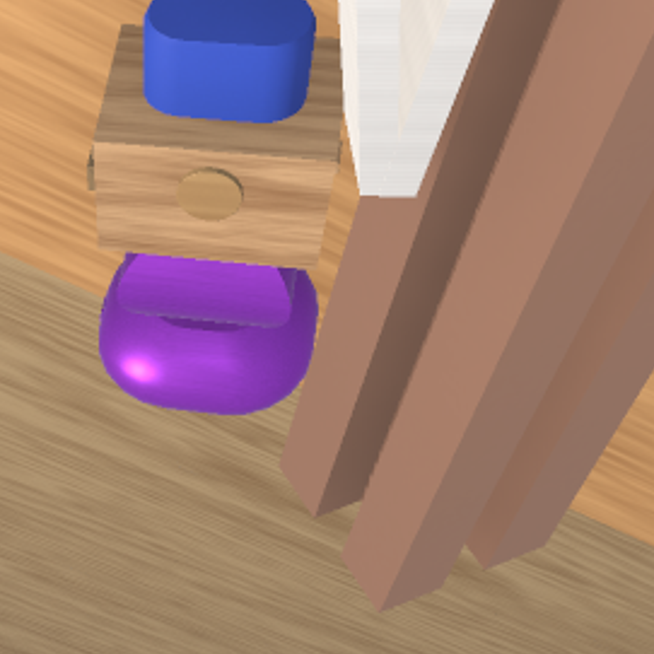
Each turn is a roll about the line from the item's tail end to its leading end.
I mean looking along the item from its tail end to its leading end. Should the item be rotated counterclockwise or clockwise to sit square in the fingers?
Clockwise
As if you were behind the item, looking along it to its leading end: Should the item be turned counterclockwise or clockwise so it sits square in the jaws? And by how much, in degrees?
Clockwise, 23.9°
